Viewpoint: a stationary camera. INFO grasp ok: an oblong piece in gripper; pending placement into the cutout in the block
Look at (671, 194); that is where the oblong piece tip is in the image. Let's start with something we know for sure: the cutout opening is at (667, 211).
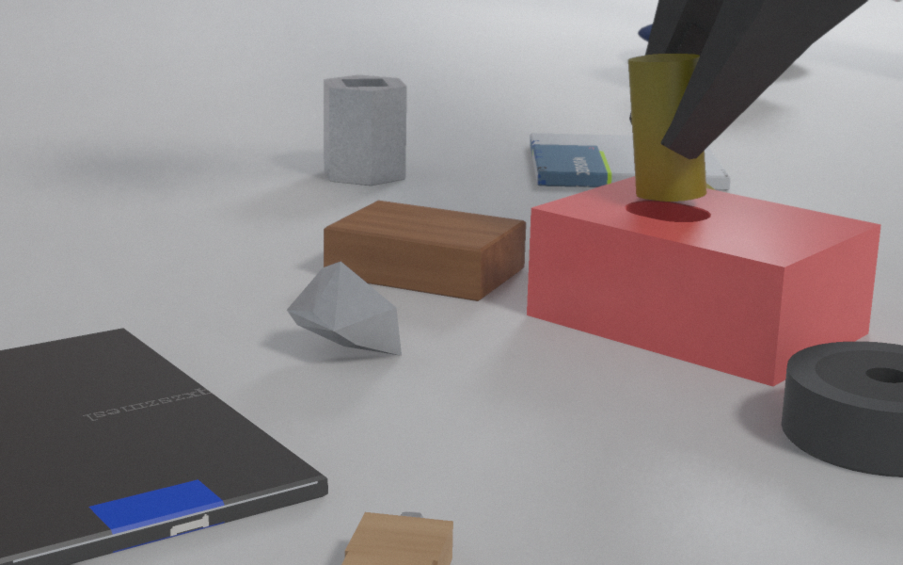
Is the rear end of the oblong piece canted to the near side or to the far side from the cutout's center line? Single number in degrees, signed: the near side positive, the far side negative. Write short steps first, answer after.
If it were straight, the oblong piece would be seen about 76° from end-on
It's seen about 78° from end-on
Its rear end leans 78 - 76 = 2° to the far side, so its lower end points to the near side
Answer: -2
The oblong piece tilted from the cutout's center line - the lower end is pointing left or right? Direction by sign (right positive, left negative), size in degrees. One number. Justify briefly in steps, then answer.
Lower end at (671, 194)
30 mm back along its center line: (663, 63)
If it were straight, that would be at (680, 63)
The difference has a component of 16.5 px left
At about 4.51 px/mm, that's 16.5 / 4.51 = 3.7 mm
Its rear end leans asin(3.7 / 30) = 7° that way, so its lower end points right
Answer: 7
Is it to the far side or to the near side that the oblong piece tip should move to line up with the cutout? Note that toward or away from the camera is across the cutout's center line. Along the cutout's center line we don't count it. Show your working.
Lower end at (671, 194), cutout at (667, 211)
Gap along the axis ≈ 1.9 mm
Pushed straight in, it lands at (670, 202)
Its miss has a component of 8.7 px to the far side
Scale that way ≈ 1.12 px/mm
Offset = 8.7 / 1.12 = 7.8 mm
Answer: near side
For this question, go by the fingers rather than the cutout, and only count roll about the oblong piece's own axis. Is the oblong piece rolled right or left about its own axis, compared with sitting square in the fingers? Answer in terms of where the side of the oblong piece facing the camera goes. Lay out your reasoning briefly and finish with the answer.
Across its lower end, its midline runs from (643, 190) to (699, 197)
Square in the fingers, that would run from (658, 187) to (684, 201)
So it's rolled about 29° right
Answer: right
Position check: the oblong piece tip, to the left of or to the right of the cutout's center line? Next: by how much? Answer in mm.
0.5 mm right
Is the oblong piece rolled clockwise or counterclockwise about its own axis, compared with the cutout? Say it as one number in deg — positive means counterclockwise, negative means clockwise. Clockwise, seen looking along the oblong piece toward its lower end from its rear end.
-8
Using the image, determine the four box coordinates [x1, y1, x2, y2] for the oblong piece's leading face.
[636, 187, 706, 201]
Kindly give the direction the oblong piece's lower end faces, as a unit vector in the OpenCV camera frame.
[0.09, 0.96, 0.26]
